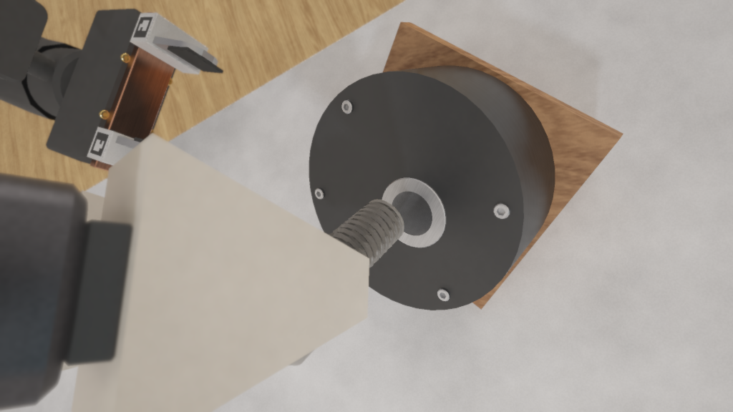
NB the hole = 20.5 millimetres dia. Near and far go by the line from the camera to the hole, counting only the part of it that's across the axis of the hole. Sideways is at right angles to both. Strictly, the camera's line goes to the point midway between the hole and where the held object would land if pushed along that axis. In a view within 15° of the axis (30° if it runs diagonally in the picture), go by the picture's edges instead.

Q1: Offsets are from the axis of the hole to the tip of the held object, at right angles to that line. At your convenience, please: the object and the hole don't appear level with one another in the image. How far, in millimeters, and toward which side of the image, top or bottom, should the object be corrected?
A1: Toward the bottom, 3.9 mm

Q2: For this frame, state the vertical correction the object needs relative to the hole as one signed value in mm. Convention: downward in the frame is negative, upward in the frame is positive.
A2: -3.9 mm

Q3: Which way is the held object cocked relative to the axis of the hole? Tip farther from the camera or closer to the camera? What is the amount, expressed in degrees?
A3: 8 deg closer

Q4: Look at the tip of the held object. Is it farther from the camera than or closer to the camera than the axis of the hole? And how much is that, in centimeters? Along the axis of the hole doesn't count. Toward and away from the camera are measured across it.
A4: 0.31 cm farther

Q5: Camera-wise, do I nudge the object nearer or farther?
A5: nearer

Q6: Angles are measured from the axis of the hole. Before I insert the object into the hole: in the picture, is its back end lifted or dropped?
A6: Dropped

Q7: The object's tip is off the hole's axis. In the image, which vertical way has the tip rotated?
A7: Up

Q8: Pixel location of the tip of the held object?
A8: [385, 218]

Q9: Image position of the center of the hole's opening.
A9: [411, 213]

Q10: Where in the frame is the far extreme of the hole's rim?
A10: [395, 223]

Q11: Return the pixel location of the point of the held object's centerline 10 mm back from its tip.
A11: [371, 231]

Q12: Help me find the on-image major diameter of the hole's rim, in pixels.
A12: 47

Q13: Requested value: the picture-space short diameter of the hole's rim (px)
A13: 37

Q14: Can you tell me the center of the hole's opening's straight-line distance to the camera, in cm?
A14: 17.1 cm

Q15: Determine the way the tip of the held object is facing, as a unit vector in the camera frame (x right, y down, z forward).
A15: [0.60, -0.49, 0.63]

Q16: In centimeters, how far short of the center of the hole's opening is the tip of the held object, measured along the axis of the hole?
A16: 1.27 cm

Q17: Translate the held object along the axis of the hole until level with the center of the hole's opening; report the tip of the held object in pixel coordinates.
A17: [401, 209]

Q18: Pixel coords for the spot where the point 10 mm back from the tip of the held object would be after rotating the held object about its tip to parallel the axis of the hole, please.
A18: [371, 227]
